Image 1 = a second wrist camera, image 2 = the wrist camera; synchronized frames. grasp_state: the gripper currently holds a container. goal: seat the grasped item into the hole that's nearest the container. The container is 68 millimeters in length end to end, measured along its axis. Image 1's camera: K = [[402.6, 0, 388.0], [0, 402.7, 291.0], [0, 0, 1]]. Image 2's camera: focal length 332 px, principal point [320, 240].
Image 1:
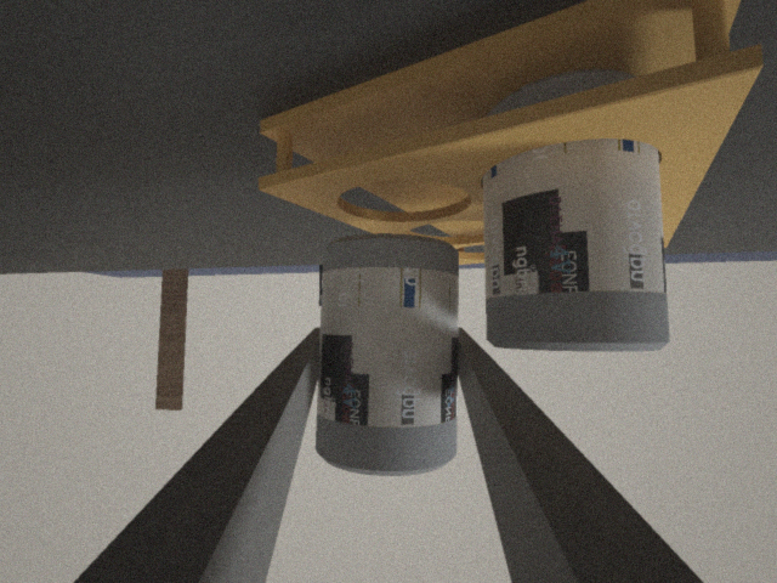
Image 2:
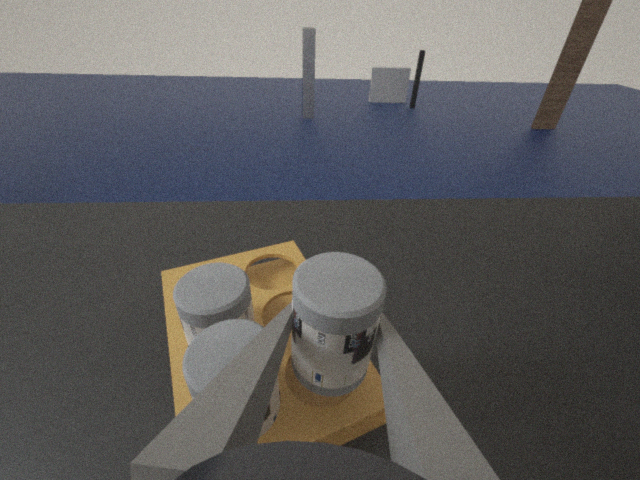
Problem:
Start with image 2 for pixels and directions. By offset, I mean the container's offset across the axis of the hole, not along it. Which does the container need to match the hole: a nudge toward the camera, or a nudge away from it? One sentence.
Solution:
It needs a nudge away from the camera.
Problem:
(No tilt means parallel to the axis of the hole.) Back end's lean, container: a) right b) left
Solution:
a
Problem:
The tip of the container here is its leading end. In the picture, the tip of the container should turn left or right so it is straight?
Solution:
right
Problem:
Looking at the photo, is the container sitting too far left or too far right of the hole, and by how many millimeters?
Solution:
Too far right, 4.4 mm
